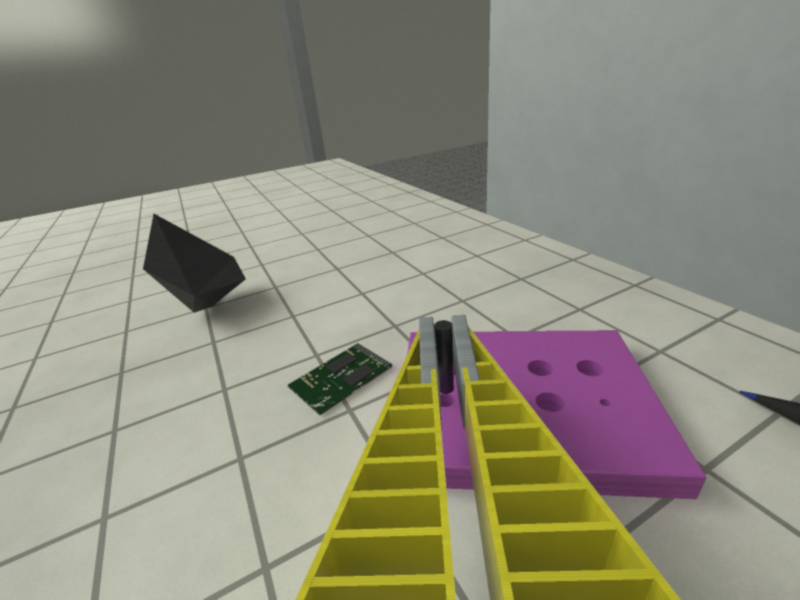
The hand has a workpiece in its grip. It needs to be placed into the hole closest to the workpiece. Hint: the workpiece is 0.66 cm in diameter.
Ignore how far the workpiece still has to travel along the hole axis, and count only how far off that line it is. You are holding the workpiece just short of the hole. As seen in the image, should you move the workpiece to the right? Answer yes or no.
No
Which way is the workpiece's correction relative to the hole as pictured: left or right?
Left
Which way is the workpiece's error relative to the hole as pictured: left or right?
Right
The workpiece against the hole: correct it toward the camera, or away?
away
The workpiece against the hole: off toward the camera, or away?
toward the camera
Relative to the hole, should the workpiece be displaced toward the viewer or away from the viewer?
Away from the viewer
